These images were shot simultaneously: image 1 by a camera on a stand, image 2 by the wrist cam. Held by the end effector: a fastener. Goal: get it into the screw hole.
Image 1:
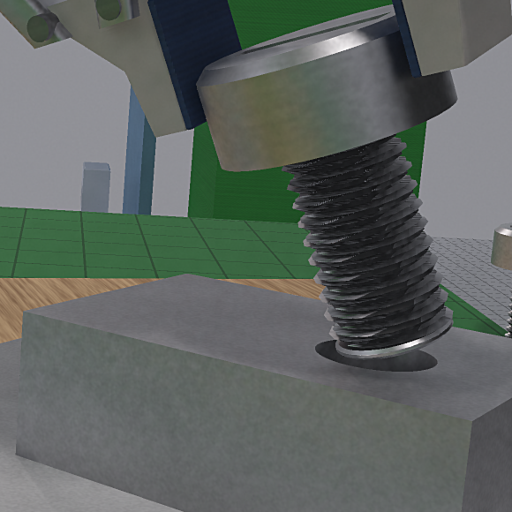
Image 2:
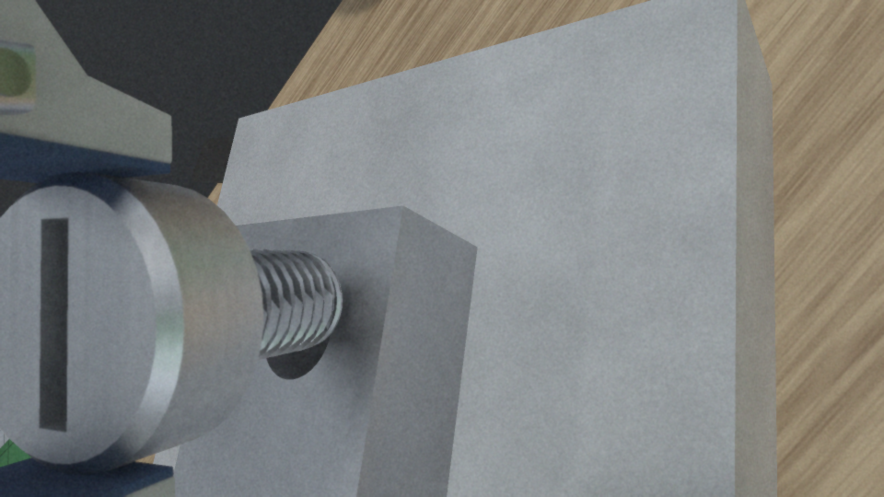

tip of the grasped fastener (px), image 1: (394,337)
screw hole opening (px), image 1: (375,354)
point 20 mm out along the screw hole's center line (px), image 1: (387,239)
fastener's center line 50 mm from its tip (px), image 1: (311,44)
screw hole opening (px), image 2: (297,330)
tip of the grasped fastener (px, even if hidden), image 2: (302,299)
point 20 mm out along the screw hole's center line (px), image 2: (215,309)
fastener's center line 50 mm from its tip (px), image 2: (64,322)
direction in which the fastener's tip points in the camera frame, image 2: [0.38, 0.02, 0.92]
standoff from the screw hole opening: 5.2 mm
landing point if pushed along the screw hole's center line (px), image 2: (321,305)
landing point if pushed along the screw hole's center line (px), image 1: (391,367)
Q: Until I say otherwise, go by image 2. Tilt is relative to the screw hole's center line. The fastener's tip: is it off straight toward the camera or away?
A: Away, by 16°.
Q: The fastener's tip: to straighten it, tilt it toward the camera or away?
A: Toward, by 16°.
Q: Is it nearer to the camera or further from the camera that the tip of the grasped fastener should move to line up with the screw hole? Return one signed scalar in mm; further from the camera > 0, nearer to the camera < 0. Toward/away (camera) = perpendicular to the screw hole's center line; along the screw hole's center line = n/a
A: +5.0
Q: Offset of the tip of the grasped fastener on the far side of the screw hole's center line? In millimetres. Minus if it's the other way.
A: -5.0
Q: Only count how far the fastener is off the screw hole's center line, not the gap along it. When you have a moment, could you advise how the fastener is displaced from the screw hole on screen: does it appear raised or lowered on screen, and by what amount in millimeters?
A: Raised, 6.4 mm
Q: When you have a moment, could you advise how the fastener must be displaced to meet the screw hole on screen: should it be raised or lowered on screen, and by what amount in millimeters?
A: Lowered, 6.4 mm
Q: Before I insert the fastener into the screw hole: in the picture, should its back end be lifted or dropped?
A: Lifted
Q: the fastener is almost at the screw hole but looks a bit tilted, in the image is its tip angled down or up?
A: its tip is angled up.
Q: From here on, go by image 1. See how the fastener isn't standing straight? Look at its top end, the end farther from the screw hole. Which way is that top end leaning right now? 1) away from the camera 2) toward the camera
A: 2
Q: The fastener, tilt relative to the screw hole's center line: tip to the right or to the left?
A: right
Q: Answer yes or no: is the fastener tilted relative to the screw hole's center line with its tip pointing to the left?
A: no
